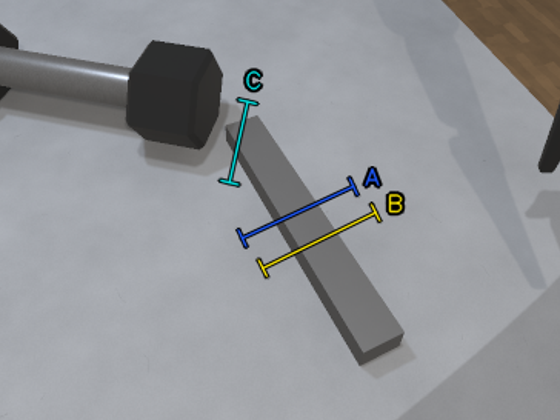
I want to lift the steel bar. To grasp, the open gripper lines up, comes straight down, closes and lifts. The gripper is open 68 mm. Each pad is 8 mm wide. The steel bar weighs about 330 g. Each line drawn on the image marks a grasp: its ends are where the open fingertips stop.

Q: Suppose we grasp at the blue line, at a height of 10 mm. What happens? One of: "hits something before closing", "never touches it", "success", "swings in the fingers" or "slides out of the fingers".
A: success
